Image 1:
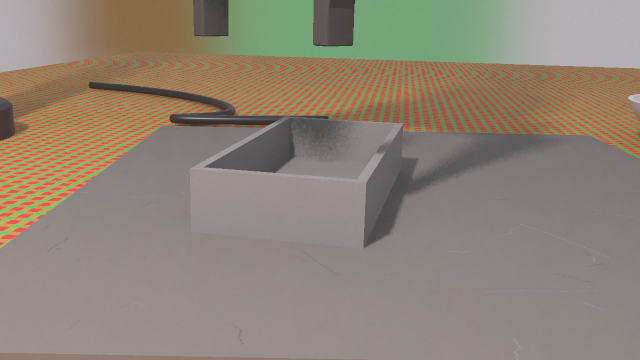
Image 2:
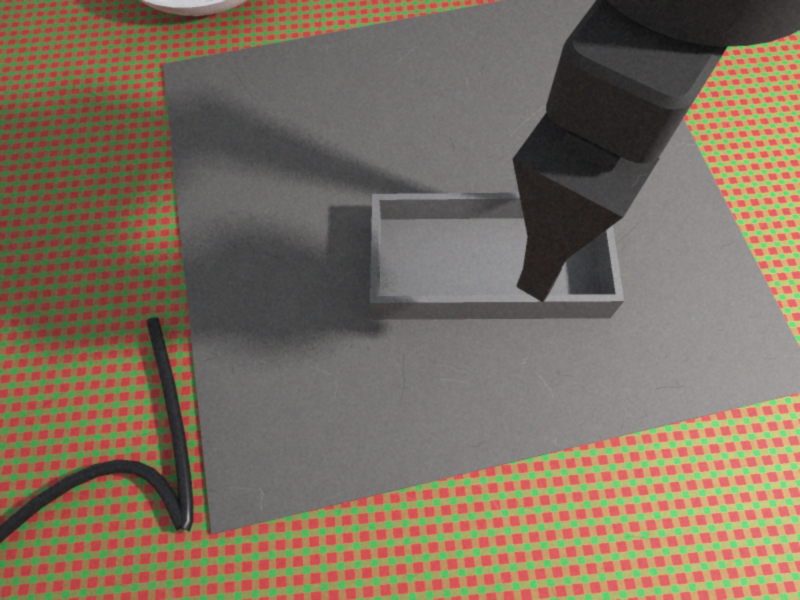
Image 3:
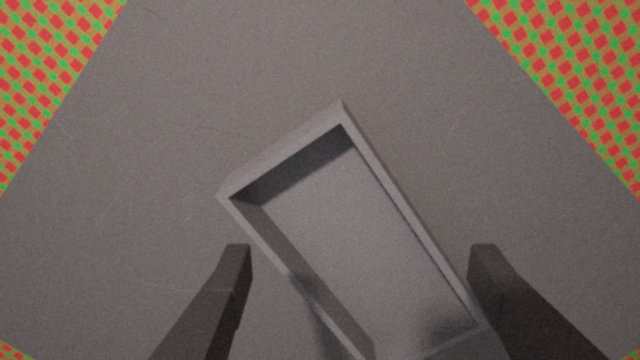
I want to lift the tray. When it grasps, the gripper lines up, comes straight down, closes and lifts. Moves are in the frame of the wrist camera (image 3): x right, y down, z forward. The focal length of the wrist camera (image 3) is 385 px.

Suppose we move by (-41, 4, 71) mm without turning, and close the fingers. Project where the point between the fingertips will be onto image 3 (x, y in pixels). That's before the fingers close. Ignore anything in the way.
(265, 240)

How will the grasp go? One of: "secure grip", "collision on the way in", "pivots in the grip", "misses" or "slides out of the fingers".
secure grip

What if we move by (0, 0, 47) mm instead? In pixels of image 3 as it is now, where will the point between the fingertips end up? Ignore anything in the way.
(348, 239)

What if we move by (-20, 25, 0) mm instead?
(298, 337)

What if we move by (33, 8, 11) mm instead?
(448, 277)

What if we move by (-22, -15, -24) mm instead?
(286, 225)

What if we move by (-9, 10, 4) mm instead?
(331, 290)

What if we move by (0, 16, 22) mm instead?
(353, 290)

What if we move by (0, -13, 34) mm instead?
(351, 212)

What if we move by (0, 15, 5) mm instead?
(358, 302)
